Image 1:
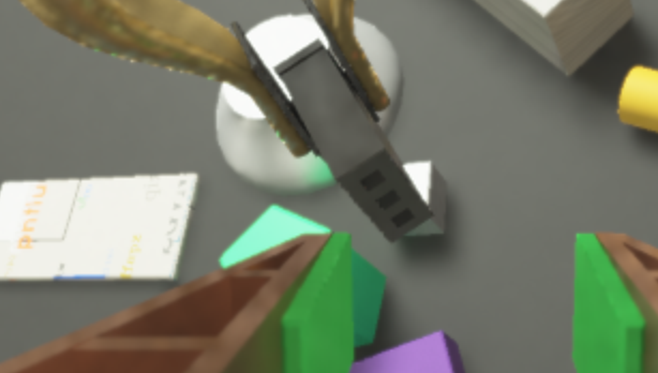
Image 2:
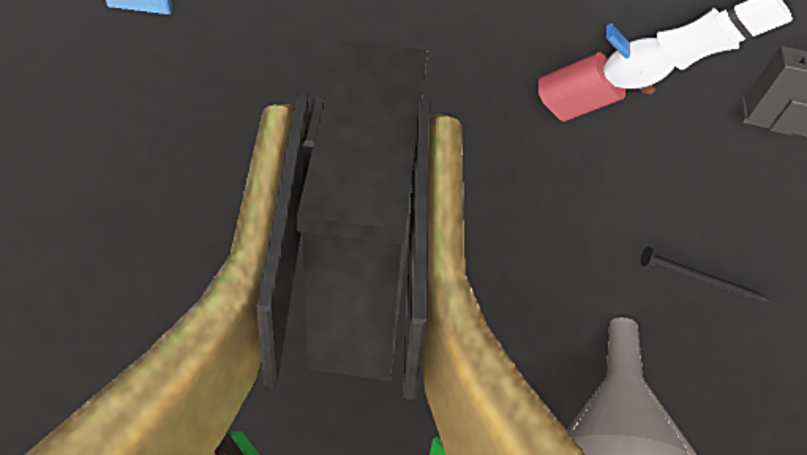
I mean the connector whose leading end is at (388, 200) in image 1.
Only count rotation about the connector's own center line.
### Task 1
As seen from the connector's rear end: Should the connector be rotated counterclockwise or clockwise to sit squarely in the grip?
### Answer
Counterclockwise
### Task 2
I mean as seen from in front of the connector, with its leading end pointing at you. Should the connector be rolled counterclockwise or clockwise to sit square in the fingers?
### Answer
Clockwise
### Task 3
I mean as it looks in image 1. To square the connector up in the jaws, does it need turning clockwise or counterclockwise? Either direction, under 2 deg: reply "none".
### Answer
Clockwise
